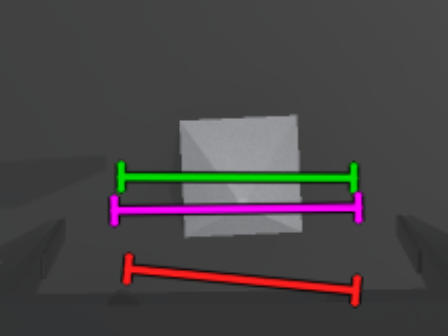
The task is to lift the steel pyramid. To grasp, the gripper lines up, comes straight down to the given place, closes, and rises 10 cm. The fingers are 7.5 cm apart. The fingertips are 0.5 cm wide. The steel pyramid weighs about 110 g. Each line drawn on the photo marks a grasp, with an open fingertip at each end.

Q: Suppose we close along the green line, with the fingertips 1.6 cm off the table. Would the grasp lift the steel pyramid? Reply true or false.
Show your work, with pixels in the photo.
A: Open fingertips: (121, 176) and (353, 177)
Way in: clear.
The fingers overlap it by 0.6 cm from their tips.
They meet a corner or a slope.
That's too steep for friction to hold.
Answer: false
